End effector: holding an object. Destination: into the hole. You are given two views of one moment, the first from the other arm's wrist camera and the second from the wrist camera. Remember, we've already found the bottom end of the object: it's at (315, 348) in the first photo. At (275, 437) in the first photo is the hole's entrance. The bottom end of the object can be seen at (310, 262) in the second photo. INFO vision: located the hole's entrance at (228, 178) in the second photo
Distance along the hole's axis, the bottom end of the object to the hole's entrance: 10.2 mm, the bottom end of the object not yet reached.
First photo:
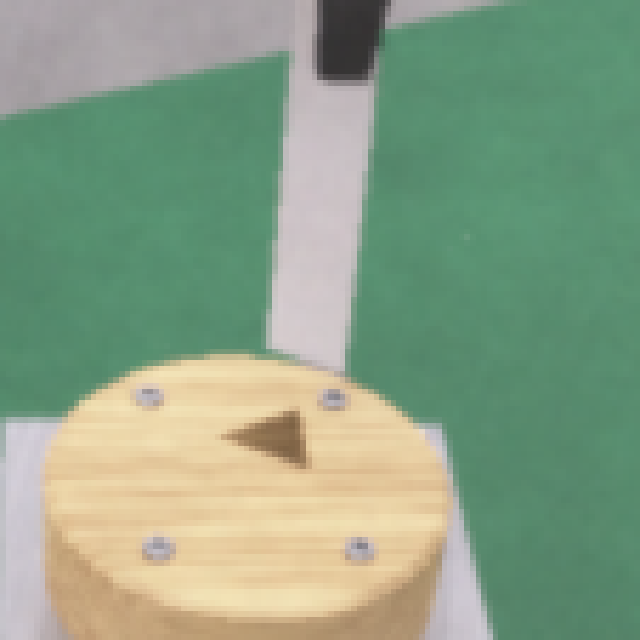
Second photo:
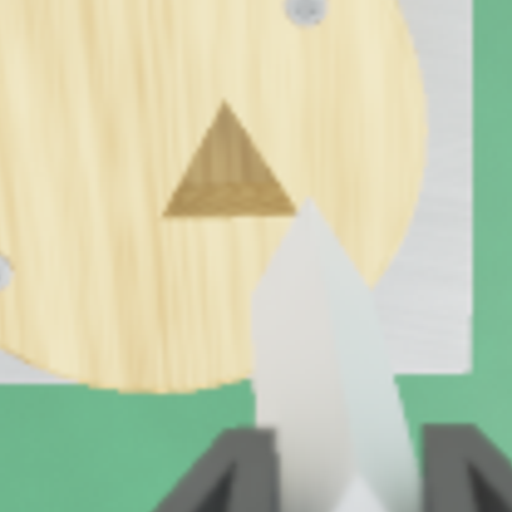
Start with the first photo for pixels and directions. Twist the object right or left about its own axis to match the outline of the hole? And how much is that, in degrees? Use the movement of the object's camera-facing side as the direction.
0°

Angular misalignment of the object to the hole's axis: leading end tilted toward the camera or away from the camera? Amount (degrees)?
3° toward

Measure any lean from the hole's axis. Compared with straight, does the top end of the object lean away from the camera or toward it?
away

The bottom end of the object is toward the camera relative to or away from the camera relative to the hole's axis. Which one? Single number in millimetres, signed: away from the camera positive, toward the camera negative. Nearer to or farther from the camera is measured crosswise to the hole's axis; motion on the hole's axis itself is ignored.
+10

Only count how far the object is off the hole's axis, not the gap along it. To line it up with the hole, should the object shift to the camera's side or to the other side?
the camera's side

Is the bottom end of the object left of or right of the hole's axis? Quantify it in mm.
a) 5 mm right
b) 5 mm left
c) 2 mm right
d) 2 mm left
a

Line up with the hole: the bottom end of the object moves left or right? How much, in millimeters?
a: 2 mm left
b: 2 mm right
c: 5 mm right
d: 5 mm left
d

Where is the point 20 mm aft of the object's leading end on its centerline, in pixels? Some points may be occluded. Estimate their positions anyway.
(327, 228)

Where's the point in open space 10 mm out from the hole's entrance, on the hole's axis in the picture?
(280, 383)

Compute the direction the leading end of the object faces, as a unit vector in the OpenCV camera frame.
[-0.09, 0.73, 0.67]

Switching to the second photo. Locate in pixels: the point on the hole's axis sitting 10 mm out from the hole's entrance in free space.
(223, 208)

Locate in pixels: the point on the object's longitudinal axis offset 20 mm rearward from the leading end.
(322, 339)

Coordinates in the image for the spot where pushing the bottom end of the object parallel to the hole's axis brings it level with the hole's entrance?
(310, 229)

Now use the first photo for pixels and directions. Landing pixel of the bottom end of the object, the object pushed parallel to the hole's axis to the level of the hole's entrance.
(309, 403)
